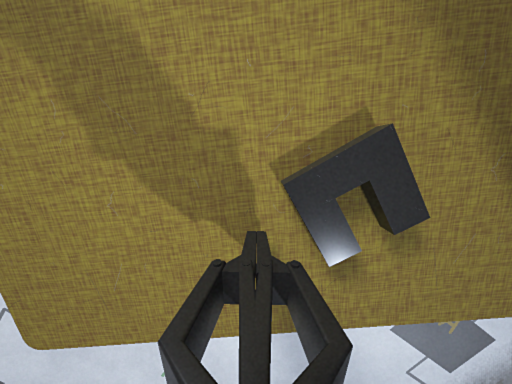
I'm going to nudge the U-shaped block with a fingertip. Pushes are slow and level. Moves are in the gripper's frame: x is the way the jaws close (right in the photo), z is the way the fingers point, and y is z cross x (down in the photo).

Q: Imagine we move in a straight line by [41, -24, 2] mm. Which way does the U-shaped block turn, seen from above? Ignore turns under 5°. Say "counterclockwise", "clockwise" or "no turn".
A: no turn
